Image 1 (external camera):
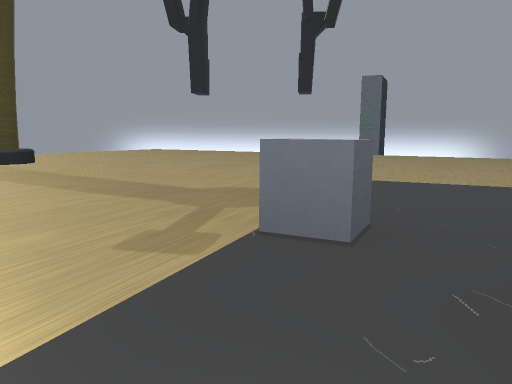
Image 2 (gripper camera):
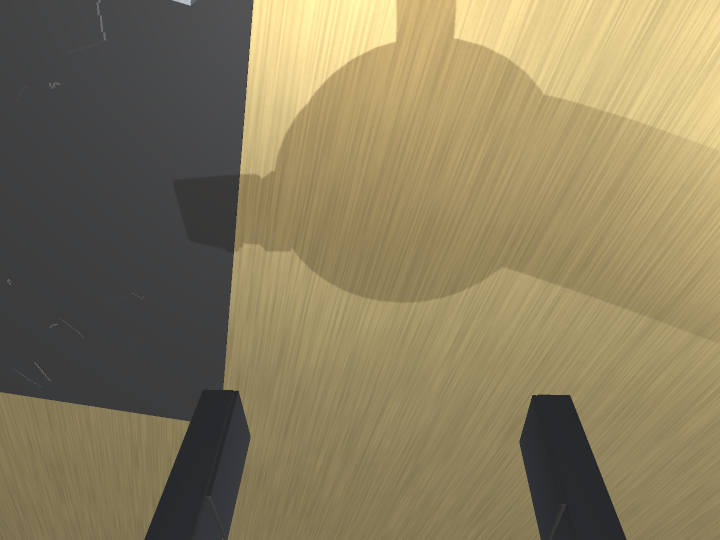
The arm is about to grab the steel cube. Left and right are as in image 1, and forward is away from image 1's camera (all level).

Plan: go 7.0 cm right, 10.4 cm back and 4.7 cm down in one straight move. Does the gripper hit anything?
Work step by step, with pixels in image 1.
Path of the gripper's tip: (251, 93) to (380, 166)
Height above the table: 7.6 cm to 2.9 cm
After 11.9 cm, a finger hits the steel cube at (293, 154).
Answer: Yes
